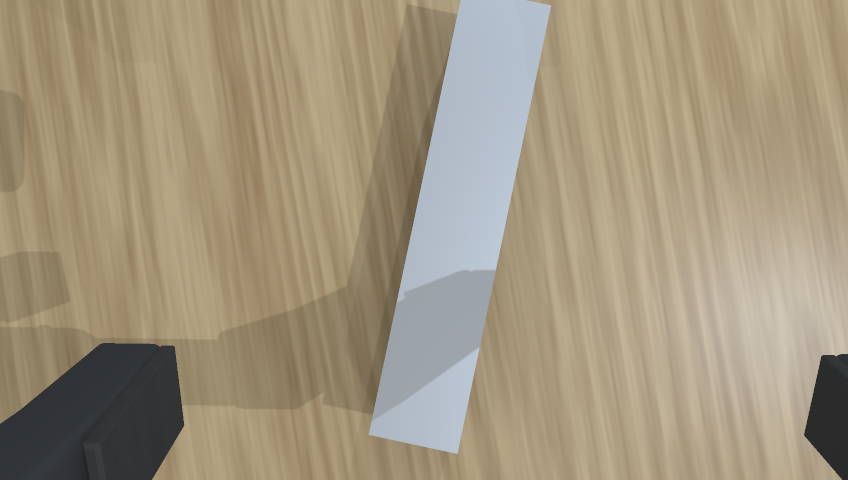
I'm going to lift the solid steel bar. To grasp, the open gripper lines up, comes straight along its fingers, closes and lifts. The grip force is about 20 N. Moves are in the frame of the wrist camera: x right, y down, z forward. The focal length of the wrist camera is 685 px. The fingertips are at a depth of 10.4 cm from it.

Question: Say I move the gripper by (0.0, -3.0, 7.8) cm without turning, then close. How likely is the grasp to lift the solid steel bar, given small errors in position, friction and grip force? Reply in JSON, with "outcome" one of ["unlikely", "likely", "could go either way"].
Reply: {"outcome": "unlikely"}

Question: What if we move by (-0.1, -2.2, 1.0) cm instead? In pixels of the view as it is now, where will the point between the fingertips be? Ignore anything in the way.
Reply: (483, 246)

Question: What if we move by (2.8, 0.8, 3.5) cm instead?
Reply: (613, 390)

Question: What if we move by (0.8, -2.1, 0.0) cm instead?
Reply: (546, 249)

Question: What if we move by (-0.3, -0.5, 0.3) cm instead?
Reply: (475, 355)
